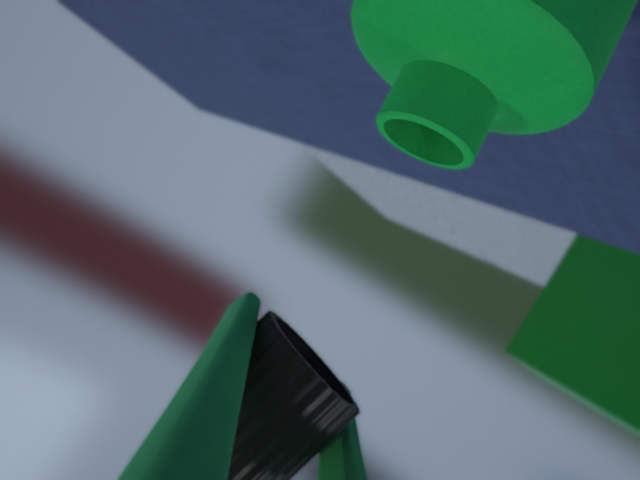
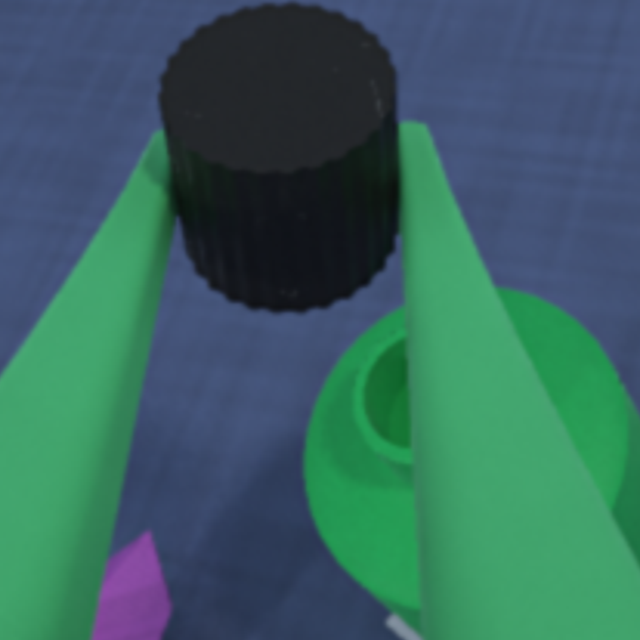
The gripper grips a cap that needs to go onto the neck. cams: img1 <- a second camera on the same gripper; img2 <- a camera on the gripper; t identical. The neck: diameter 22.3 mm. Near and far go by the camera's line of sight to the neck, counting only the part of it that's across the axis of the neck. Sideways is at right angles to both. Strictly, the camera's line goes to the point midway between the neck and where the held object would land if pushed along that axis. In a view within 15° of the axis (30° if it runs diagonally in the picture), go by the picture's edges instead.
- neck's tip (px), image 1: (422, 143)
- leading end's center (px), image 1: (314, 359)
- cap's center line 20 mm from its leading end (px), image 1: (240, 429)
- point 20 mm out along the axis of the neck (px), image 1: (380, 227)
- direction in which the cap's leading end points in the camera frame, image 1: [0.73, -0.68, 0.07]
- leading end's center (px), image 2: (291, 224)
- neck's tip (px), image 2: (420, 389)
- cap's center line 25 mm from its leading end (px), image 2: (277, 83)
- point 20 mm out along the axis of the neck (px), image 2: (374, 330)
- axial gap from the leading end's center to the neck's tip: 50.2 mm
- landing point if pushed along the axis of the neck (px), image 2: (420, 389)
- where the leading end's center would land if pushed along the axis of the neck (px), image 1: (422, 143)
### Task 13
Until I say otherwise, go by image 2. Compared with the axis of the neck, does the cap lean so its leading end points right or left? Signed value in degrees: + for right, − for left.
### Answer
-20.1
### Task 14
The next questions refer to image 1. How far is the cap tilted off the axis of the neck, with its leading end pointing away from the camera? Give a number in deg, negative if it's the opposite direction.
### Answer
+1.4
